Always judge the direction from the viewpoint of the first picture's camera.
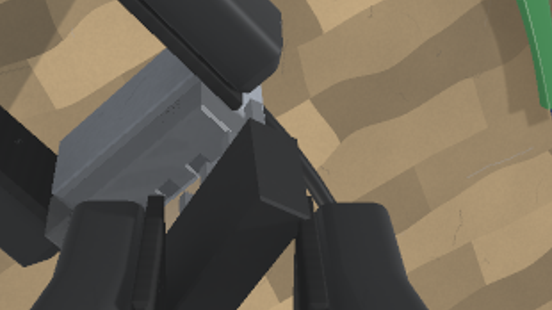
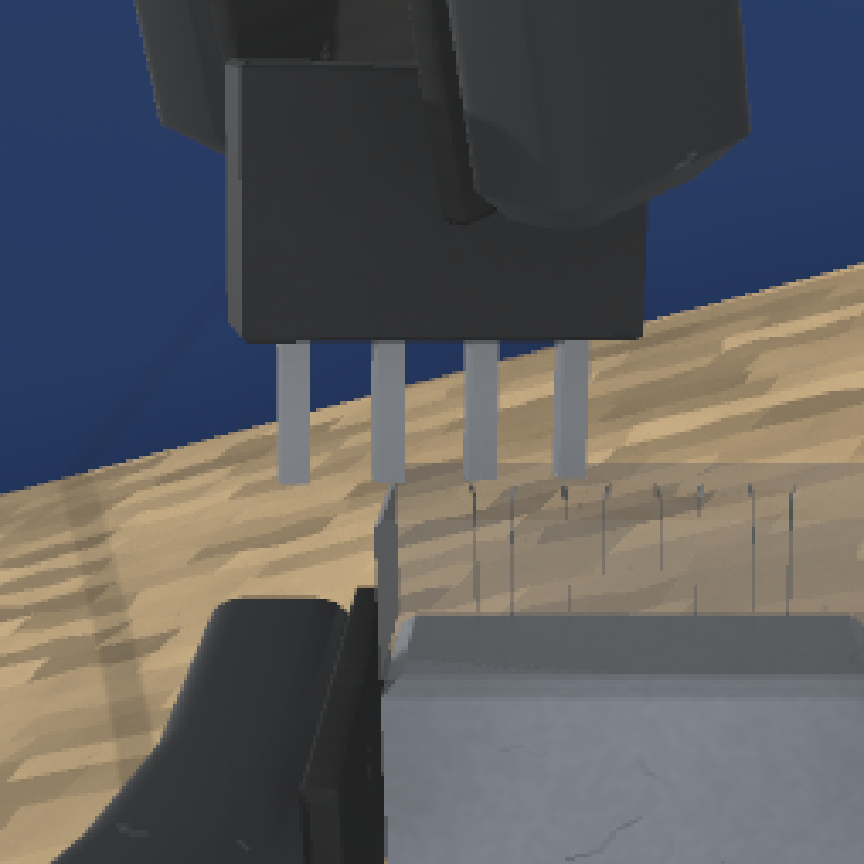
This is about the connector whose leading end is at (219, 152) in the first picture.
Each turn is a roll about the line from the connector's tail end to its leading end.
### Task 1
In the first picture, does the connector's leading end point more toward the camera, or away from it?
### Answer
Away

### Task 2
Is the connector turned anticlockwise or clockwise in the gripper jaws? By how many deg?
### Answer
Clockwise, 31 degrees
